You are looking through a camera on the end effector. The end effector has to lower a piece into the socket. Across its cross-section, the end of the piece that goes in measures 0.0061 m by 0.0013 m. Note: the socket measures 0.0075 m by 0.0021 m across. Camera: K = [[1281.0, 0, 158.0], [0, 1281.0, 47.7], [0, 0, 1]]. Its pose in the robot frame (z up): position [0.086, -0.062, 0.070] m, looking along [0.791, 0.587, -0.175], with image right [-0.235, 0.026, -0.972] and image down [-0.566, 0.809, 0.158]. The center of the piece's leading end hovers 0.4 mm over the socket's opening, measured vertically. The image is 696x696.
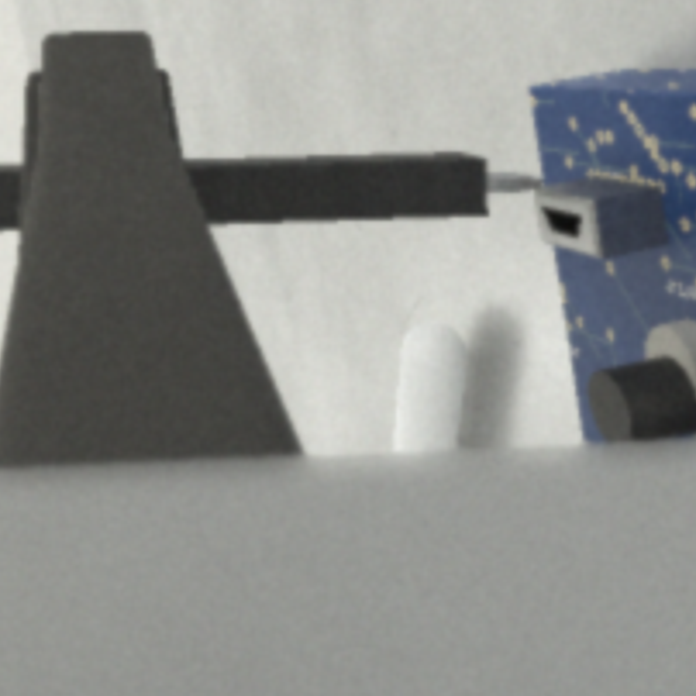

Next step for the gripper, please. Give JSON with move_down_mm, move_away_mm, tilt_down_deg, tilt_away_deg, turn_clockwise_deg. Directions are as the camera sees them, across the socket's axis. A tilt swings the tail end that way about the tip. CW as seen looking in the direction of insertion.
{"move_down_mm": 4.0, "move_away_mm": -2.6, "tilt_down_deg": 9, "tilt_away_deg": -5, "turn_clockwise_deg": 0}
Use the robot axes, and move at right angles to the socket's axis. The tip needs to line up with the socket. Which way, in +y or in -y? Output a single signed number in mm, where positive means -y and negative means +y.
-0.9
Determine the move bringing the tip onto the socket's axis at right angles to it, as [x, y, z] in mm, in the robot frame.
[-4.7, 0.9, 0.0]
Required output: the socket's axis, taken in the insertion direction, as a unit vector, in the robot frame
[0.00, 0.00, -1.00]
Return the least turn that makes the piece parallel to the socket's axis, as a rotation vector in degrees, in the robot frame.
[-3, -10, 0]
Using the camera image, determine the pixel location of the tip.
(535, 181)
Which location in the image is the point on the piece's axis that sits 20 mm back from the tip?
(316, 187)
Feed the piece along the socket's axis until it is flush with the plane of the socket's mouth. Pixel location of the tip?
(539, 180)
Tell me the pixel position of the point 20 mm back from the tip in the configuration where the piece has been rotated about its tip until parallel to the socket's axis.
(325, 221)
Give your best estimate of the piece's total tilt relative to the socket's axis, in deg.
10
